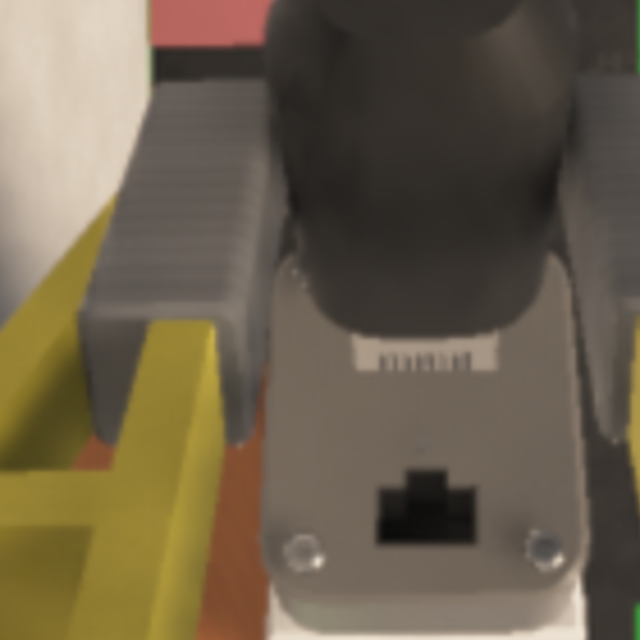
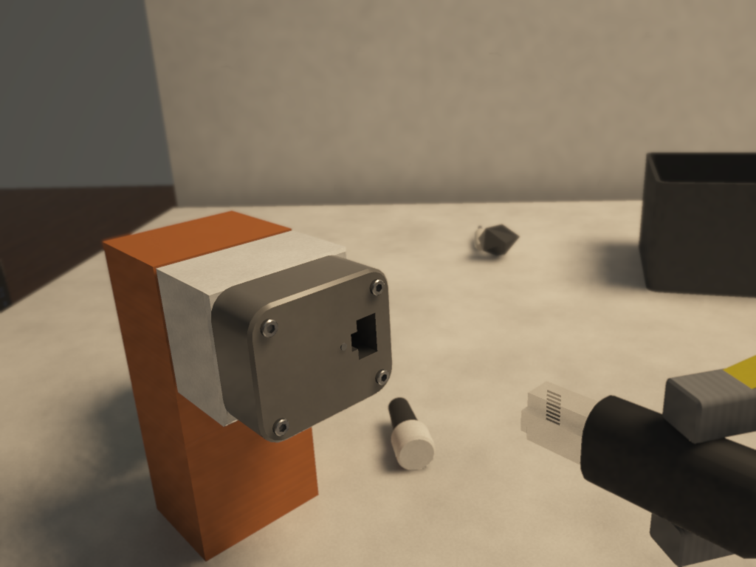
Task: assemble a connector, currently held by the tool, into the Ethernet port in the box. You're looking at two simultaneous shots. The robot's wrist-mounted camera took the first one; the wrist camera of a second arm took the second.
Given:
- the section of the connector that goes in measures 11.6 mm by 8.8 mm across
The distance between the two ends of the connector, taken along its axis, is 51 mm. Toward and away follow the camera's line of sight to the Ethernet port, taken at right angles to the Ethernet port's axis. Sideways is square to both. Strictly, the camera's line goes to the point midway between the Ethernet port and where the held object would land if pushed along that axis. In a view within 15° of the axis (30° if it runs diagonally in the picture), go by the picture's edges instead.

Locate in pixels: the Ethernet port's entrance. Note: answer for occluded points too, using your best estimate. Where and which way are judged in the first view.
(426, 515)

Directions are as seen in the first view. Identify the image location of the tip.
(425, 334)

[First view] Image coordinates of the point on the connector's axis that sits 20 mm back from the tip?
(423, 229)

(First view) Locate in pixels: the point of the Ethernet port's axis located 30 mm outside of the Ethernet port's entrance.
(425, 432)

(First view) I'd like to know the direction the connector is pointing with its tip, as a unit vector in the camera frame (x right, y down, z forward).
[0.02, 0.54, 0.84]

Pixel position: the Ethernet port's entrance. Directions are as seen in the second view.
(367, 336)

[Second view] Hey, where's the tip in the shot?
(535, 409)

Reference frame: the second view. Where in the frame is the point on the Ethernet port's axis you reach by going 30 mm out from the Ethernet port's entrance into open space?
(447, 371)

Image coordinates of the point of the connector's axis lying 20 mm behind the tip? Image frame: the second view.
(621, 447)

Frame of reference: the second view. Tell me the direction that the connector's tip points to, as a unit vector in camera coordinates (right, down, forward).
[-0.67, -0.22, 0.71]

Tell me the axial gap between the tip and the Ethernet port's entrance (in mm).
55.7

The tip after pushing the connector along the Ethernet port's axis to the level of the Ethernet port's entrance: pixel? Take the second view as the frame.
(366, 335)

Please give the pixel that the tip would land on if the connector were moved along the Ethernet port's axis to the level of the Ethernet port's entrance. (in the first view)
(427, 515)

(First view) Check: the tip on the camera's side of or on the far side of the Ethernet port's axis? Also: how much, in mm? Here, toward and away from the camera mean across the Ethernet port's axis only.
0.0 mm
